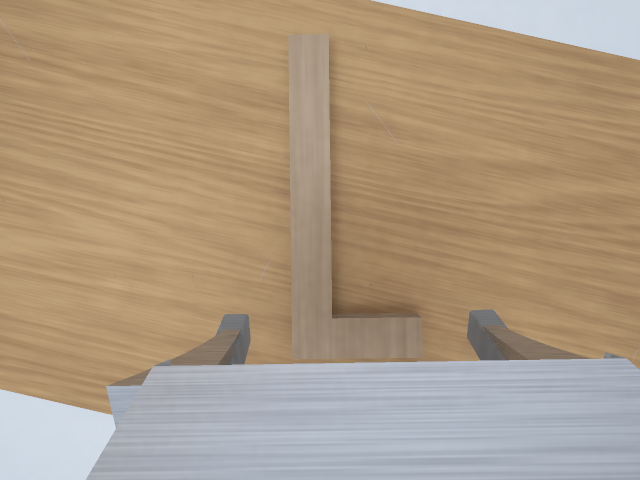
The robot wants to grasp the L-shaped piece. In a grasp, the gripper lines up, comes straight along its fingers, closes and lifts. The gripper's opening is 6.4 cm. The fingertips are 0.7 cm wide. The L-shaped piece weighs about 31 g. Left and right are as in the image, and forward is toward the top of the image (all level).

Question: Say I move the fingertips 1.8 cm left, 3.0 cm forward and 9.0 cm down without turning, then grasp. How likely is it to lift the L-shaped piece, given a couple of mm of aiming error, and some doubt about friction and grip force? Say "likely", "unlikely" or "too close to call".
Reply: likely
